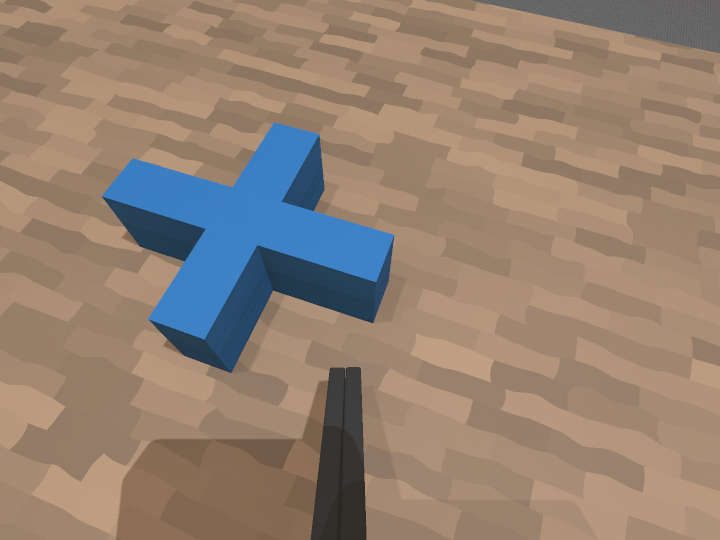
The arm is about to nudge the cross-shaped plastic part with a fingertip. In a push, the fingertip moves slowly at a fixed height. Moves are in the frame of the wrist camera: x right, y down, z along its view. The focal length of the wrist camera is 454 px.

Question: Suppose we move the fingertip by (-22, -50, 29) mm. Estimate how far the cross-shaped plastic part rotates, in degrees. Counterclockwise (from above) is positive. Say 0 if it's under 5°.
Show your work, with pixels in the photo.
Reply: The push goes from (345, 398) to (290, 242).
In the photo, it goes mostly up.
The center of mass is at (253, 241). Projected to the push's height, it's at (255, 245).
The push's line passes right of the center of mass.
Pushing up, right of the center of mass, turns it counterclockwise.
Answer: 24
